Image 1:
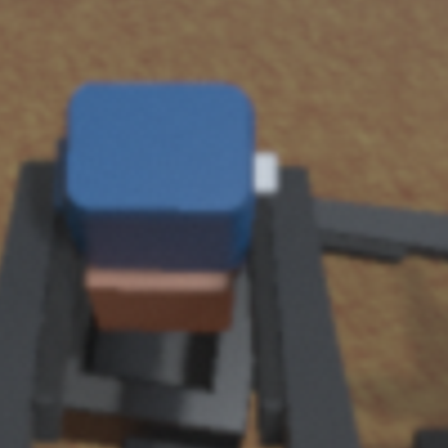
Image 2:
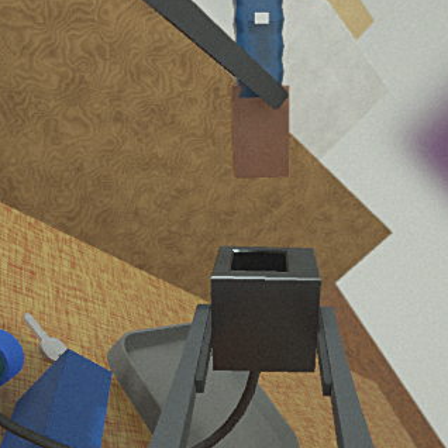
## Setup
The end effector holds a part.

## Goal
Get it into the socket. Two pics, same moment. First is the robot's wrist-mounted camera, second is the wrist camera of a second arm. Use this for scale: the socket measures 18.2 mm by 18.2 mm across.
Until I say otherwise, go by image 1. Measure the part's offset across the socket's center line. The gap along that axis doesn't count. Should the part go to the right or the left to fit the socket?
It should go to the left.
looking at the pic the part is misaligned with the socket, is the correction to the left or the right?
to the left
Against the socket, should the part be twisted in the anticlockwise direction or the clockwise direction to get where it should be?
clockwise
